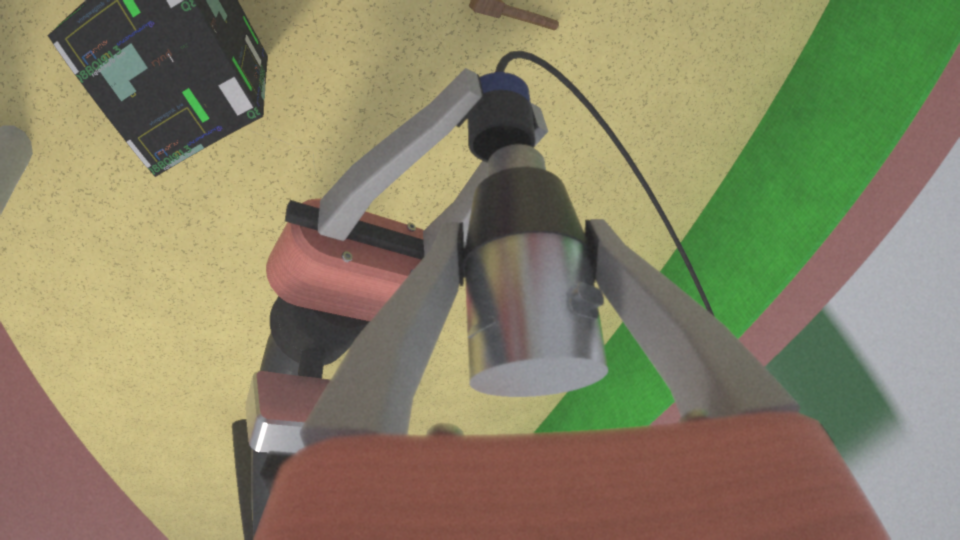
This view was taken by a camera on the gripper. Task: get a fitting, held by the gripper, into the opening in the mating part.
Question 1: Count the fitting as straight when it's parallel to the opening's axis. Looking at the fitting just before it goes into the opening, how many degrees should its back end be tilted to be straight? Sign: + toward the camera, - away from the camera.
-4°
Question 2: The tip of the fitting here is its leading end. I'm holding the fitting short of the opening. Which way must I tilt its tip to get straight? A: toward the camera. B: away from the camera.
A
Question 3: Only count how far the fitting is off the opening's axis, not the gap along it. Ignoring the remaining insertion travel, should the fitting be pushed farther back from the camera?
No.
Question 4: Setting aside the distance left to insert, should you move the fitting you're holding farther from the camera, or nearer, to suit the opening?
Nearer
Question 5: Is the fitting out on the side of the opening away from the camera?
Yes
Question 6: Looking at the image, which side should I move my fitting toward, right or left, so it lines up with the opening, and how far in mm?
Left, 4.1 mm
